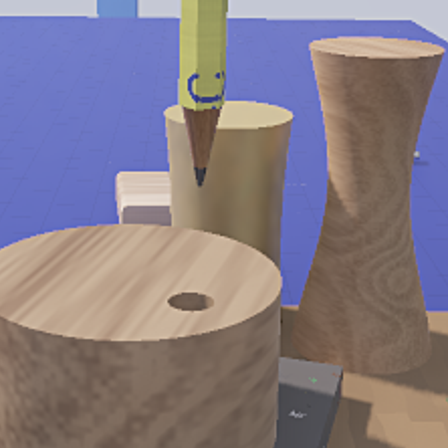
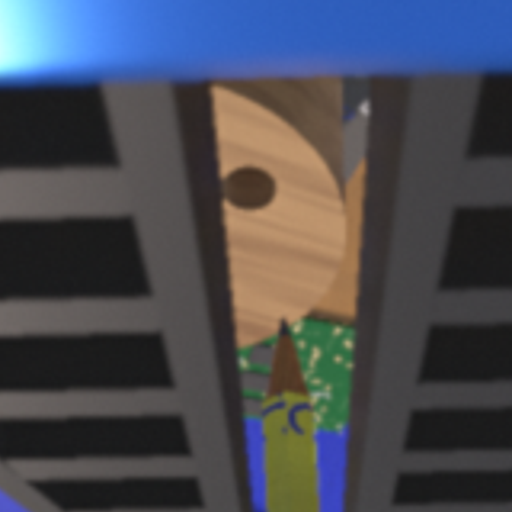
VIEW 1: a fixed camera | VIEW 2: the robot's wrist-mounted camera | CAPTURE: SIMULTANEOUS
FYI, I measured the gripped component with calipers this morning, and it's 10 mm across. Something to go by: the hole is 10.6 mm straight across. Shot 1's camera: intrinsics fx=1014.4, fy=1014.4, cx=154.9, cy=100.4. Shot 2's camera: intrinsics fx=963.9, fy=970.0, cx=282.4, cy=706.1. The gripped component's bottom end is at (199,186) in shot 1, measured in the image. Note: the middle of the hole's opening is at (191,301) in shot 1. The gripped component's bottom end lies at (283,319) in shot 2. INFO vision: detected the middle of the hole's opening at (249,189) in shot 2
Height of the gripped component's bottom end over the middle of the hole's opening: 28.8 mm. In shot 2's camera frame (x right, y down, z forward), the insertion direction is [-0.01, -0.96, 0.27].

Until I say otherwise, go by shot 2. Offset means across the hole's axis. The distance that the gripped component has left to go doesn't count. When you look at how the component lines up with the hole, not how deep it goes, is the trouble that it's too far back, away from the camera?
No
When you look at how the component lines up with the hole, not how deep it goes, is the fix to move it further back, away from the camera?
Yes
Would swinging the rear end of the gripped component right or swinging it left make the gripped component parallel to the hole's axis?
Left
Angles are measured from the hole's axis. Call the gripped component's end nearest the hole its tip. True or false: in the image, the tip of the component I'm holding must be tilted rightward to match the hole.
True
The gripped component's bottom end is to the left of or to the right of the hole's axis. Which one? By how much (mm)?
6.1 mm right
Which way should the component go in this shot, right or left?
It should go left.
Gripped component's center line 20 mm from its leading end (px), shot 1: (202,95)
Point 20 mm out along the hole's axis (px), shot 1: (192,216)
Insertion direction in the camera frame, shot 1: [-0.01, 0.98, 0.21]
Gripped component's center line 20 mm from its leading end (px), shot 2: (288,418)
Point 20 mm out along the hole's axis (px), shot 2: (249,279)
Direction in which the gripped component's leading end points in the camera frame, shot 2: [-0.05, -0.96, 0.27]
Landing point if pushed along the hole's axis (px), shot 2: (281,186)
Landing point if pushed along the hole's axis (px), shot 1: (197,312)
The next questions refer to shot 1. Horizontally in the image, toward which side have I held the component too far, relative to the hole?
The right.
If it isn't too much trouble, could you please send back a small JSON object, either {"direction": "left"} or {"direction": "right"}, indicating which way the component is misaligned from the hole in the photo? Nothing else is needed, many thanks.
{"direction": "right"}
